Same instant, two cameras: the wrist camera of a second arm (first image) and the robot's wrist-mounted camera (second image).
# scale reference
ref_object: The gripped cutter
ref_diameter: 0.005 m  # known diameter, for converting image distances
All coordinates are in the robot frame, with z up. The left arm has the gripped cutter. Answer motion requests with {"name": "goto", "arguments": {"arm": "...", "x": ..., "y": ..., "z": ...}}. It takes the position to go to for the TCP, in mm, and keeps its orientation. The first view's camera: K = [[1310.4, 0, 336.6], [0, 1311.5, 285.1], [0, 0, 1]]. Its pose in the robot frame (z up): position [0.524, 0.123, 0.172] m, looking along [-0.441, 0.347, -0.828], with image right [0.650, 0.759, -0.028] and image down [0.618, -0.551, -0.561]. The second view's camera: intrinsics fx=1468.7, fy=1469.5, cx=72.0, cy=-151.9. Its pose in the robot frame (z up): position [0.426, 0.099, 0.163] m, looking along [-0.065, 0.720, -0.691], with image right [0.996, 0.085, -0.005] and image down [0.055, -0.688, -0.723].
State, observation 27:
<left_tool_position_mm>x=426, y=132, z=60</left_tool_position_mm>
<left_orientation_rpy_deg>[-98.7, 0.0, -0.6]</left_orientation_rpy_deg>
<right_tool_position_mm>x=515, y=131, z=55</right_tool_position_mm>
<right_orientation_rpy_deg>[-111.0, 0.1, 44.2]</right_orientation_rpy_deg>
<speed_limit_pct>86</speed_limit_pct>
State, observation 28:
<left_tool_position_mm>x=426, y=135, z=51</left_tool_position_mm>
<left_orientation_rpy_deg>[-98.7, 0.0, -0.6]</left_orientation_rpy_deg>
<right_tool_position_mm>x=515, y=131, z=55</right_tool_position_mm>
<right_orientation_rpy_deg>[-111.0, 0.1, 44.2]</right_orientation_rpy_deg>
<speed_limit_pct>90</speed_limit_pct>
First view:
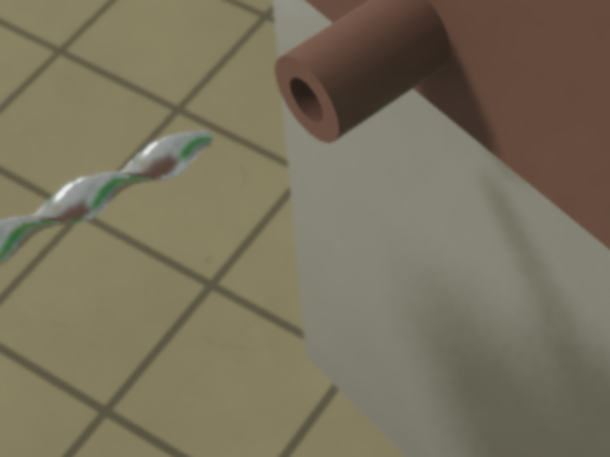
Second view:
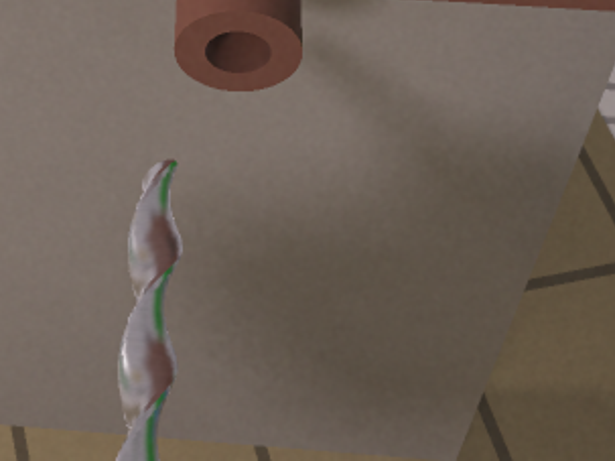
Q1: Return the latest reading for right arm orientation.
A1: [-111.0, 0.1, 44.2]
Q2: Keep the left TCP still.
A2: {"name": "goto", "arguments": {"arm": "left", "x": 426, "y": 135, "z": 51}}
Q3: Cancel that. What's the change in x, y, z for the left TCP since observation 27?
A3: x=0, y=3, z=-9
